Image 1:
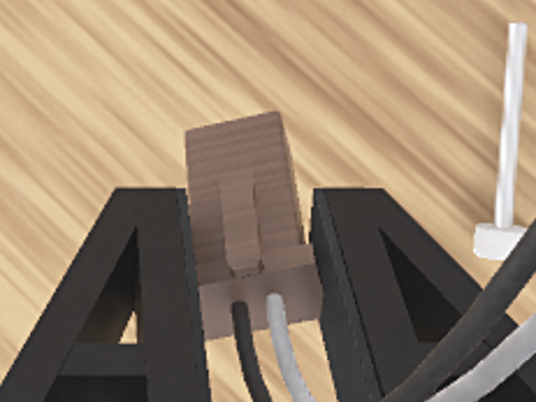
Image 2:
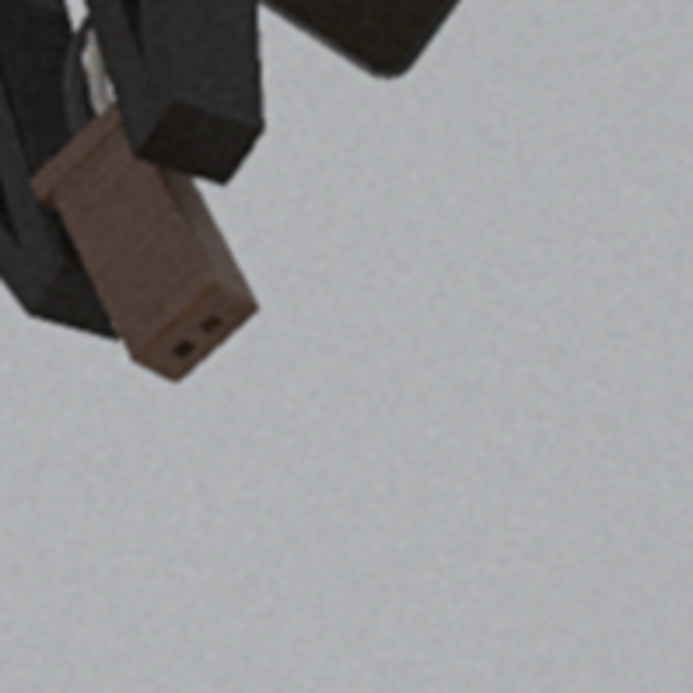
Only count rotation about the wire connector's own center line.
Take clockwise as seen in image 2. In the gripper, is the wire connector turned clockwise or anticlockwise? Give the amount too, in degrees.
clockwise, 17°

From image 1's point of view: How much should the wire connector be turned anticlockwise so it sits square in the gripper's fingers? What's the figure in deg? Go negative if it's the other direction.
-17

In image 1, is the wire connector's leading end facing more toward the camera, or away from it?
away

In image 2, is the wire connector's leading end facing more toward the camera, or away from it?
toward
